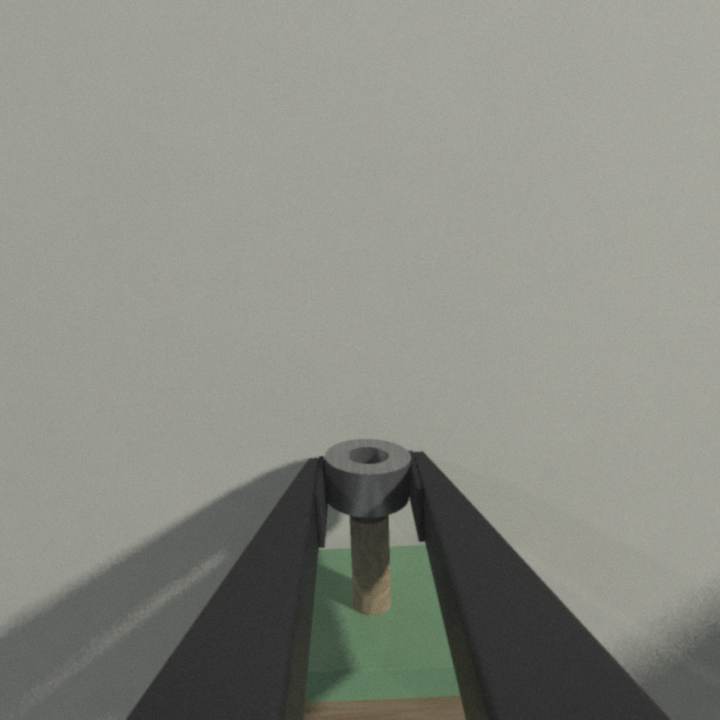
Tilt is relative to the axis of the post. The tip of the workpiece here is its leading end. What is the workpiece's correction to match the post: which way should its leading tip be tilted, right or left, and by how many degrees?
Right, 3 degrees

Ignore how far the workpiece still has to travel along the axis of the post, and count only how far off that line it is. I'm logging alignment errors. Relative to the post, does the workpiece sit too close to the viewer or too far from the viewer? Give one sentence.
It sits too far from the viewer.
